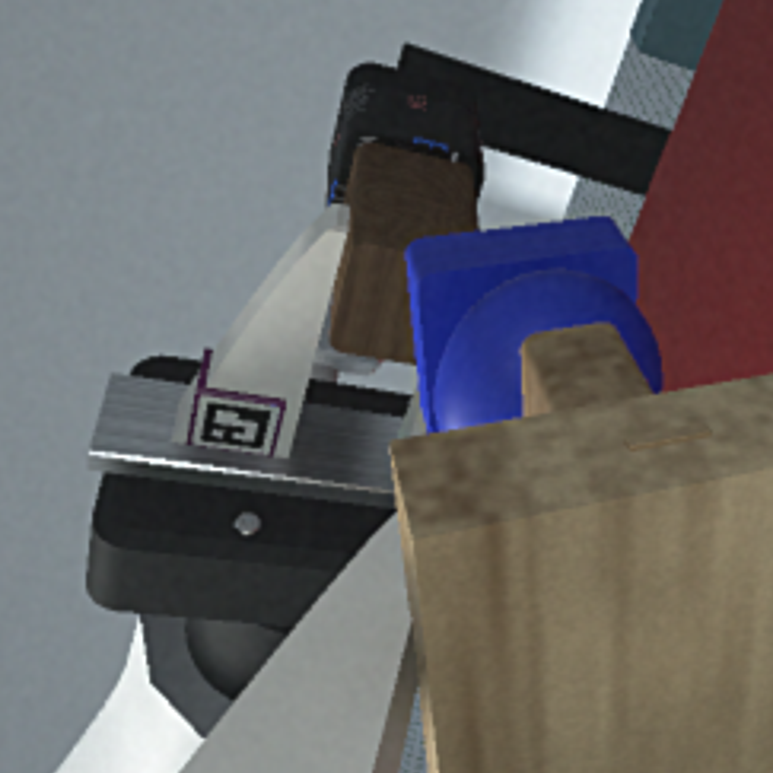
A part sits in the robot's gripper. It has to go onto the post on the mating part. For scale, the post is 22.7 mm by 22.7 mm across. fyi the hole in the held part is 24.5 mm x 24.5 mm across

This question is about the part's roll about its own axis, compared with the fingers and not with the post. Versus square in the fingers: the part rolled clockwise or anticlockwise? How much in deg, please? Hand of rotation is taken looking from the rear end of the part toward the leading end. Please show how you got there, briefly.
Across its leading end, its midline runs from (413, 332) to (614, 302)
Square in the fingers, that would run from (413, 336) to (614, 299)
So it's rolled about 2° clockwise
Answer: clockwise, 2 degrees
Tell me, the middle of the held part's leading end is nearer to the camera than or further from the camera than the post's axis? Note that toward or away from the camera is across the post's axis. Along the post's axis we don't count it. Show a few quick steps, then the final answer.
Leading end at (516, 317), post at (406, 309)
Gap along the axis ≈ 19.6 mm
Pushed straight on, it lands at (506, 250)
Its miss has a component of 51.3 px nearer to the camera
Scale that way ≈ 4.95 px/mm
Offset = 51.3 / 4.95 = 10.4 mm
Answer: nearer
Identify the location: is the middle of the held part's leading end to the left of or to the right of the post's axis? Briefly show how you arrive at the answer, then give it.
Leading end at (516, 317), post at (406, 309)
Gap along the axis ≈ 19.6 mm
Pushed straight on, it lands at (506, 250)
Its miss has a component of 103.9 px to the right
Scale that way ≈ 5.98 px/mm
Offset = 103.9 / 5.98 = 17.4 mm
Answer: right
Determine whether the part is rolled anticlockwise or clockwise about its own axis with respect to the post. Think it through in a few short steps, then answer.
Across its leading end, its midline runs from (413, 332) to (614, 302)
Matched to the post, that would run from (415, 304) to (609, 329)
So it's rolled about 18° anticlockwise
Answer: anticlockwise
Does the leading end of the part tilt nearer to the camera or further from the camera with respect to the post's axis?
further
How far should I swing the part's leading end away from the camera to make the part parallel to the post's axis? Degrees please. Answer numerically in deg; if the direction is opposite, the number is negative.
-3
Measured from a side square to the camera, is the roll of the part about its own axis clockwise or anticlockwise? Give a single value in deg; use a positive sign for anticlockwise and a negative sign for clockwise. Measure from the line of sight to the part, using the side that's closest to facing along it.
-19
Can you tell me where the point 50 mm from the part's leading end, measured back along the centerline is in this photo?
(611, 526)
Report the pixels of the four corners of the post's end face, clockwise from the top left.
(353, 240), (489, 268), (455, 372), (326, 350)
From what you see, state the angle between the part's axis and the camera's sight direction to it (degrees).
33 degrees
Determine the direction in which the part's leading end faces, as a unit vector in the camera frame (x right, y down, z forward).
[-0.32, -0.52, 0.79]
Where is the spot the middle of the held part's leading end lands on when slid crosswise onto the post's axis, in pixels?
(408, 380)
